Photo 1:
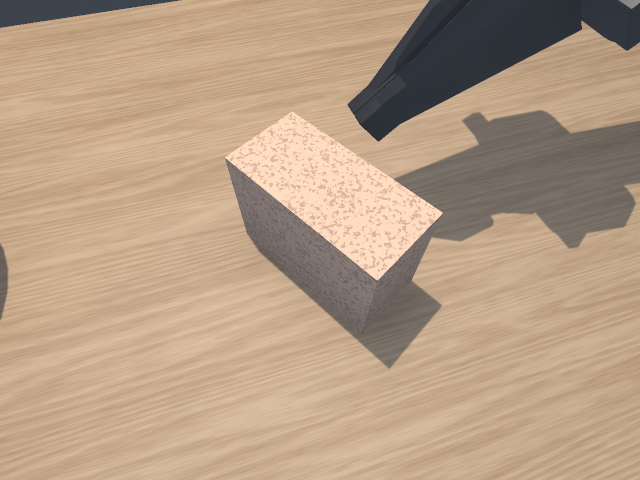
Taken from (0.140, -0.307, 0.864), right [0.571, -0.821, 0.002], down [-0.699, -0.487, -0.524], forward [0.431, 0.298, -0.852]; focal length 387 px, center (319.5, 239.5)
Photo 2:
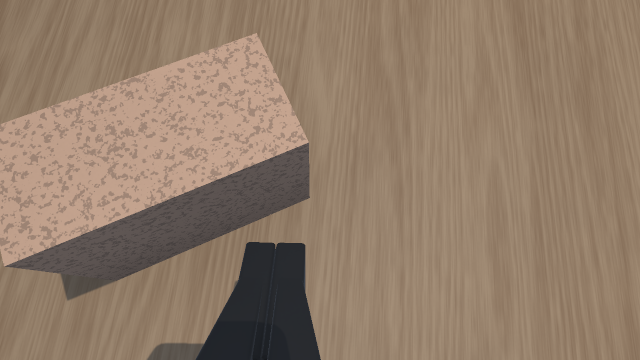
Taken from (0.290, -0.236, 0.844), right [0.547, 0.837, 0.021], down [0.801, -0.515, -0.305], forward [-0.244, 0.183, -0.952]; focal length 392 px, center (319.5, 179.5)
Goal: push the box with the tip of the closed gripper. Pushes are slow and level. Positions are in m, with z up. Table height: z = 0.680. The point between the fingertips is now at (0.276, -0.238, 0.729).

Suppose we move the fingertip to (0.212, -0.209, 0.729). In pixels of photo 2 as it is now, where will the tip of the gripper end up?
(254, 57)

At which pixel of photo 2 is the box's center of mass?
(178, 172)

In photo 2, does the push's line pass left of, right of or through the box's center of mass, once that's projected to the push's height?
Right of it

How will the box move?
It slides, and turns counterclockwise by about 45° (seen from above).

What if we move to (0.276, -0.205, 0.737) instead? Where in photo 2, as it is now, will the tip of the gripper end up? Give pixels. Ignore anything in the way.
(376, 198)

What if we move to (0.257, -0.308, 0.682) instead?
(105, 337)
